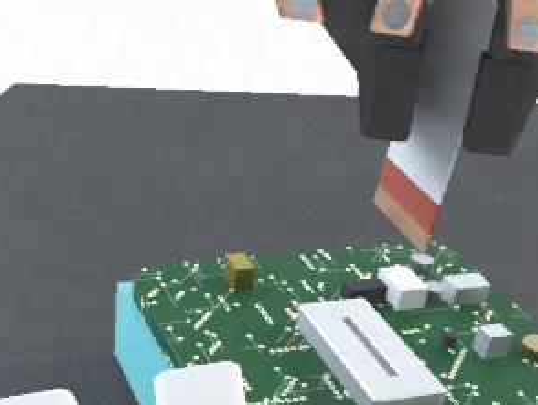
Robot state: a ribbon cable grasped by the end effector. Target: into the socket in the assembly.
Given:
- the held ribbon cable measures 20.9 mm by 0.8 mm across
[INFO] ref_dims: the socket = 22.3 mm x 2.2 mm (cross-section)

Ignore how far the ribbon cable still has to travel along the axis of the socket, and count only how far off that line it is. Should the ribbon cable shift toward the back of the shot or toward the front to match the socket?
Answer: Toward the front
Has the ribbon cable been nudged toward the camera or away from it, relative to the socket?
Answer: Away from it
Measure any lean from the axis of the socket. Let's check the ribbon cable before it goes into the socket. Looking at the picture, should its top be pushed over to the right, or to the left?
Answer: Left
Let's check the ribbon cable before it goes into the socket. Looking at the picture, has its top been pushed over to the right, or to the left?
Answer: Right
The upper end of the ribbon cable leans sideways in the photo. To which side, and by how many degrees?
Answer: Right, 4°
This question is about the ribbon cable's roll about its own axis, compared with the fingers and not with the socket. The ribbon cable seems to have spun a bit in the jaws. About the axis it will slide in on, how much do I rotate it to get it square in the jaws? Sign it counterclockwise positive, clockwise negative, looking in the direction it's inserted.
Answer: -30°
